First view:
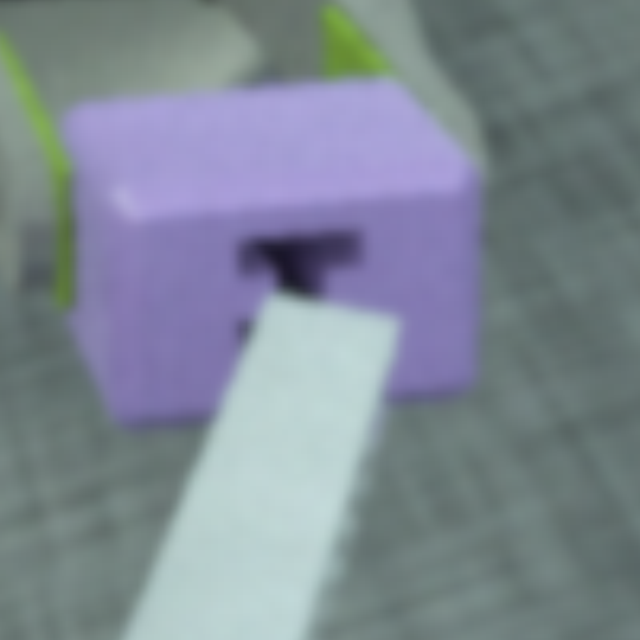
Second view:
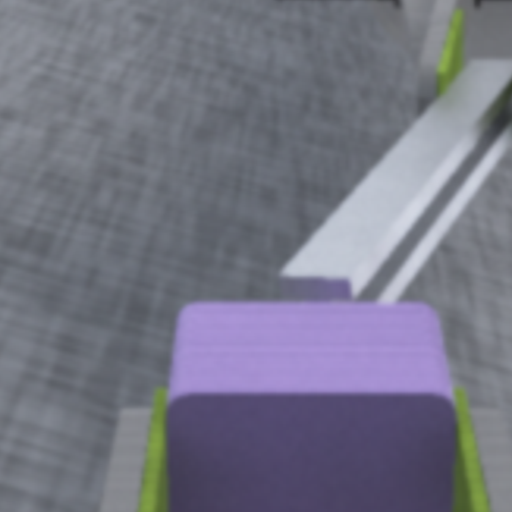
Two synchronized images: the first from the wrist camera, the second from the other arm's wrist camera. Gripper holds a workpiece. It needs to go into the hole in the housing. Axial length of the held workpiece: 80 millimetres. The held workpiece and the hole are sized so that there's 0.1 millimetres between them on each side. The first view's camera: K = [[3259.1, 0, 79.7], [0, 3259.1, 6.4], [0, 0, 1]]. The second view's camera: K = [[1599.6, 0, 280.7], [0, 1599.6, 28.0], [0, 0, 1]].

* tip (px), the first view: (325, 367)
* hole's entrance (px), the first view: (300, 294)
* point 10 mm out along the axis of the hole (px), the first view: (337, 349)
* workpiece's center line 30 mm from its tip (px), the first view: (253, 570)
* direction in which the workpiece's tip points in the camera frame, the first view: [0.21, -0.29, 0.93]
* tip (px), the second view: (319, 312)
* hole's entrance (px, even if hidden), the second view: (307, 368)
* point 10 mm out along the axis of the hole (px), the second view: (306, 322)
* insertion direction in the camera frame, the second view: [0.00, 0.31, -0.95]
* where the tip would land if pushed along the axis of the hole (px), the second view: (321, 368)
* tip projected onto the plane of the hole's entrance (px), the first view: (280, 297)

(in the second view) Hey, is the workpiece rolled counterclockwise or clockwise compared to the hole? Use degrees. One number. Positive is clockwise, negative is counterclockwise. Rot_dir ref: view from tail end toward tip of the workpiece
8

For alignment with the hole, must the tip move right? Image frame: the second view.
no

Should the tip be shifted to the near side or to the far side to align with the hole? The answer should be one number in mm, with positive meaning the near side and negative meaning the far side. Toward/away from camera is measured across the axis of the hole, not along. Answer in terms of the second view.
0

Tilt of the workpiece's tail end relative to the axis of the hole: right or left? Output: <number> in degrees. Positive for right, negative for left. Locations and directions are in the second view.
22

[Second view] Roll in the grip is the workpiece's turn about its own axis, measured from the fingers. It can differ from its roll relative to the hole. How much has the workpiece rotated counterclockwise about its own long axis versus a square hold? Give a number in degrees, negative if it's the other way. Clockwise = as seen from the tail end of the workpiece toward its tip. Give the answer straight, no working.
-6

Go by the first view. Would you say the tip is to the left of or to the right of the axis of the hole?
left

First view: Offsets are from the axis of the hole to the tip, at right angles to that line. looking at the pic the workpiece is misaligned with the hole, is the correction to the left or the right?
to the right
